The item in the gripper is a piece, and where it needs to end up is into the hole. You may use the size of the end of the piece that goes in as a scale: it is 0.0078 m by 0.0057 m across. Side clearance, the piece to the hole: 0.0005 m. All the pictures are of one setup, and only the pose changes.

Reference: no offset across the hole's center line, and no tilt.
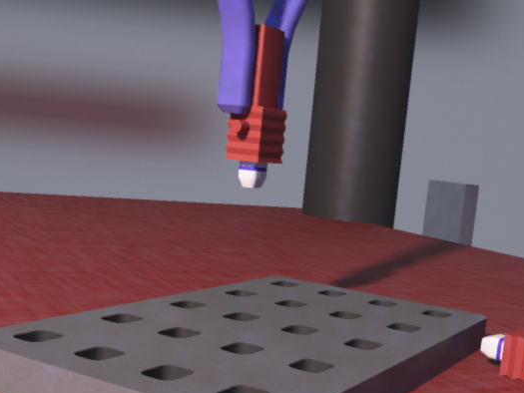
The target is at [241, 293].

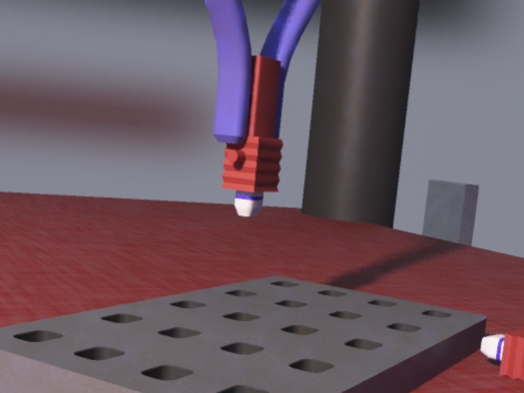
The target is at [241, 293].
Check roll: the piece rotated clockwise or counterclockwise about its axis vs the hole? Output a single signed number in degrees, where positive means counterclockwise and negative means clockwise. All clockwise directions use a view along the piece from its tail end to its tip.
0

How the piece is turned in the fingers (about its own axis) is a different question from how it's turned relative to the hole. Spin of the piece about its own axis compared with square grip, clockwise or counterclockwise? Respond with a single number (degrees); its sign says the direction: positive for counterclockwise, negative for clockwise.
0

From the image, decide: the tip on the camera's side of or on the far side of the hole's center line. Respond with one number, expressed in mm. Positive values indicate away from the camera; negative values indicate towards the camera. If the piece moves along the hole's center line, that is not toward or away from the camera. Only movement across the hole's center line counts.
+0.2

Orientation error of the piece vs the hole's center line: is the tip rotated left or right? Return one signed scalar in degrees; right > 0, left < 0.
0

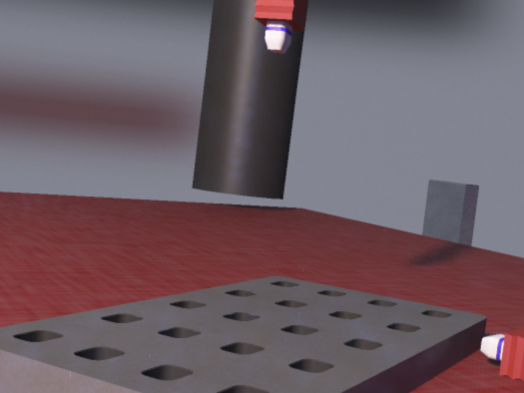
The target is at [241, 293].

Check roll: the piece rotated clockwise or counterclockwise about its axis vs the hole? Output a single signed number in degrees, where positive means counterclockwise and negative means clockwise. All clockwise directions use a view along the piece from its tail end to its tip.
+13

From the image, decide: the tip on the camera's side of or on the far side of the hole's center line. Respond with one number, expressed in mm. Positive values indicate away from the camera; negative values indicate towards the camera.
-1.9

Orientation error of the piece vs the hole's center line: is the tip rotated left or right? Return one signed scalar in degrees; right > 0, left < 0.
-1

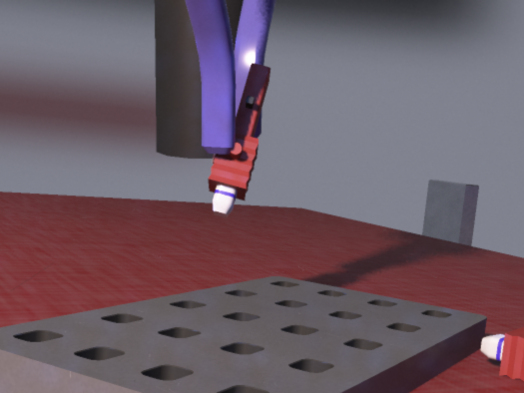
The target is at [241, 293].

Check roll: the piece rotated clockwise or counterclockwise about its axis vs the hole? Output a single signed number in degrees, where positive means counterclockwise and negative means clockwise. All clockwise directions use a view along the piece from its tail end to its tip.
+29

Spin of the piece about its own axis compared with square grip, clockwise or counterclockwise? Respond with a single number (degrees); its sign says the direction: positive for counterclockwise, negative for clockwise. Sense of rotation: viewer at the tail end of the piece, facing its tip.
+11

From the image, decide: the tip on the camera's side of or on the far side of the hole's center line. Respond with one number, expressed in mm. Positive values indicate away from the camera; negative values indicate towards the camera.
-0.5

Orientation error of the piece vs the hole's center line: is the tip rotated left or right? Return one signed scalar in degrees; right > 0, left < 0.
-10

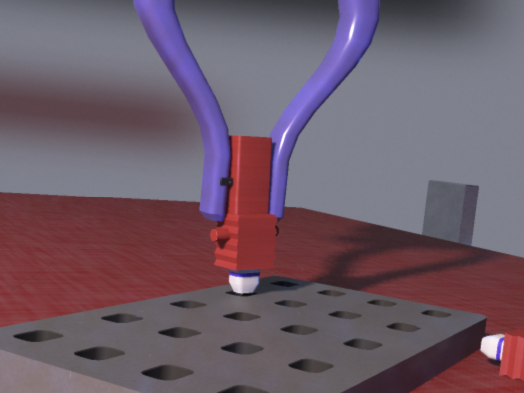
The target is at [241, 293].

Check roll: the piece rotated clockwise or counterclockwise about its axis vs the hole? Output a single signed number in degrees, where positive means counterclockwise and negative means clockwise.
-23

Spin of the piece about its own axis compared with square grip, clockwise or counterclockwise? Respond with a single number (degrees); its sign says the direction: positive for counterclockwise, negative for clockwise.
+9

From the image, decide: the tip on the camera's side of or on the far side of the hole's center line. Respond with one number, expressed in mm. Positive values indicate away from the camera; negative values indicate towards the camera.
-1.8

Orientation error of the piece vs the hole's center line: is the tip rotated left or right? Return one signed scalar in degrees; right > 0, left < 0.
+3

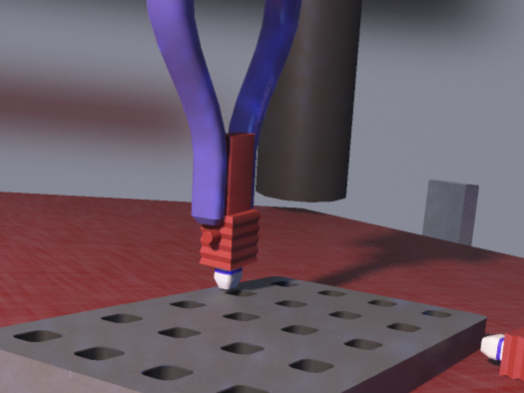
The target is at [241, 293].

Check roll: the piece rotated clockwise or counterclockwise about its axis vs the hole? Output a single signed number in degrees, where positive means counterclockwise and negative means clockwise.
-2

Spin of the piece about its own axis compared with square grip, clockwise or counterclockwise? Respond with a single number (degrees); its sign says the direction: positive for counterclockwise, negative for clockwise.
-7

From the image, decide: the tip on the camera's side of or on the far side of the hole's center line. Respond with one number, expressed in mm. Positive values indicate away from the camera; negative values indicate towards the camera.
+2.4

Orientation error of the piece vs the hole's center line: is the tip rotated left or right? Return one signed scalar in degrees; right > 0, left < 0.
+2

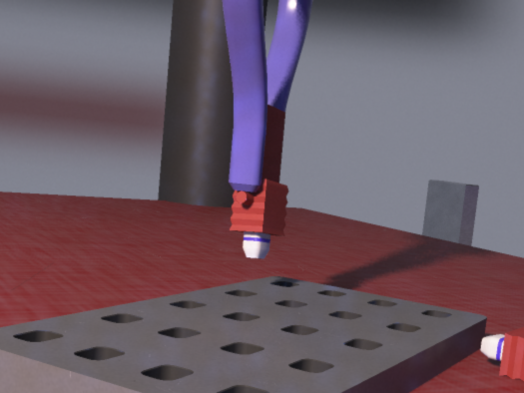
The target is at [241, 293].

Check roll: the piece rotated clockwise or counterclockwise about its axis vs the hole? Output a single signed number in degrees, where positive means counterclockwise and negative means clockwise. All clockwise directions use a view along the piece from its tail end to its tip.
+1

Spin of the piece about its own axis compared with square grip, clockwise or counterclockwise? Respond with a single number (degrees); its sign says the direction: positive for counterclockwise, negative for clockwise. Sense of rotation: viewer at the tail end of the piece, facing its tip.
-16

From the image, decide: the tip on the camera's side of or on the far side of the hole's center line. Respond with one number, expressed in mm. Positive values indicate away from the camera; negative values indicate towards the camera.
+4.6

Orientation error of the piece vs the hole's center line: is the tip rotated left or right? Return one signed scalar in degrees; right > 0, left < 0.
0

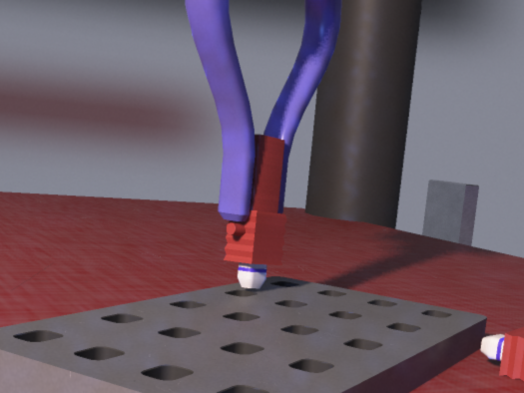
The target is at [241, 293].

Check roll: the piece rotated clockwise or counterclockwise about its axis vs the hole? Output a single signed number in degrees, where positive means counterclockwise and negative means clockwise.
-11

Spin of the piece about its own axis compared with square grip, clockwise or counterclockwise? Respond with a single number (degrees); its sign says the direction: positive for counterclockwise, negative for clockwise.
-10

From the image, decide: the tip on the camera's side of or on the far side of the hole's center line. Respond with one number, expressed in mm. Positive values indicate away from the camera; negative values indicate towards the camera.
+4.0

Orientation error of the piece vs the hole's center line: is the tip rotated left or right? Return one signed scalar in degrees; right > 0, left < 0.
0
